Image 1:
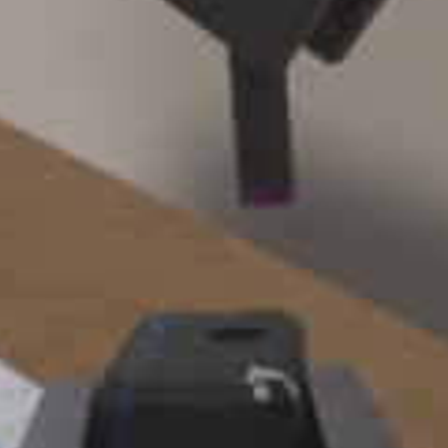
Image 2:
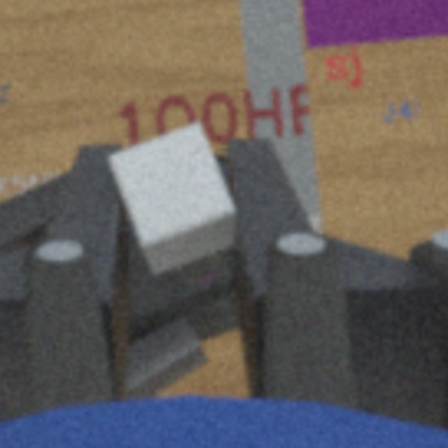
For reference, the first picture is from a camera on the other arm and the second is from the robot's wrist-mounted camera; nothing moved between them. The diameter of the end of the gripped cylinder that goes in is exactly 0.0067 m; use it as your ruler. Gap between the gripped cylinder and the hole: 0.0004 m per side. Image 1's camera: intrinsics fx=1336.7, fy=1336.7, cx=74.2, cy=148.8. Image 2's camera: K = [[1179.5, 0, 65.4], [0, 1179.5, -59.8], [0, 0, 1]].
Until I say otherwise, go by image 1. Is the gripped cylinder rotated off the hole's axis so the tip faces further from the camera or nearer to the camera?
further

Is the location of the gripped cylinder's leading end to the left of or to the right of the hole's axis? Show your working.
Tip at (267, 201), hole at (238, 333)
Gap along the axis ≈ 16.3 mm
Pushed straight in, it lands at (274, 335)
Its miss has a component of 35.8 px to the right
Scale that way ≈ 8.32 px/mm
Offset = 35.8 / 8.32 = 4.3 mm
So: right

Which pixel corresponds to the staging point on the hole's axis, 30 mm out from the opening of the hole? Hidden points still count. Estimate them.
(225, 87)

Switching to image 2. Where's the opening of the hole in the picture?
(194, 254)

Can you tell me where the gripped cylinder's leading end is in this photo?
(197, 261)

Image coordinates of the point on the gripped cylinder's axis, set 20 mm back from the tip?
(186, 229)

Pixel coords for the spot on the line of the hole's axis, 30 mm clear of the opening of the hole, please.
(194, 207)

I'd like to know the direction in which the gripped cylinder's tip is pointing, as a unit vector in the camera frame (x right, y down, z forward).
[0.17, 0.45, 0.88]

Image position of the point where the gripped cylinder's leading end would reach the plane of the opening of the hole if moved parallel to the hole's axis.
(197, 282)
